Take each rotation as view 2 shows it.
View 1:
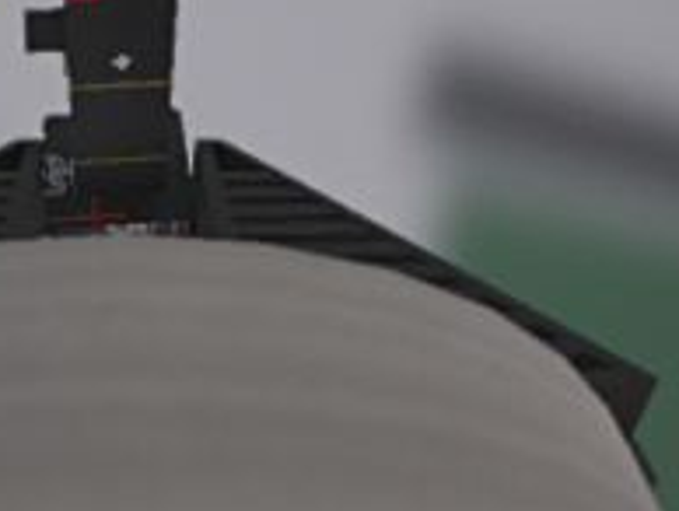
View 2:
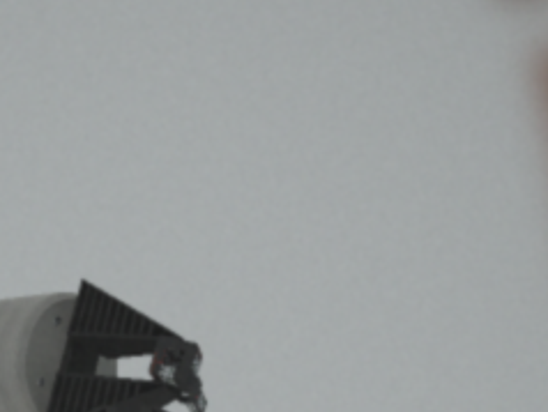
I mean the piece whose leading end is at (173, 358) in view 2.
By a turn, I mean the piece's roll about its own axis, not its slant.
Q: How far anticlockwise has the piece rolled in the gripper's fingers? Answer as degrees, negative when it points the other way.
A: -5
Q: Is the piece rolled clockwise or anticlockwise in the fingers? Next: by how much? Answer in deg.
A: 5° clockwise
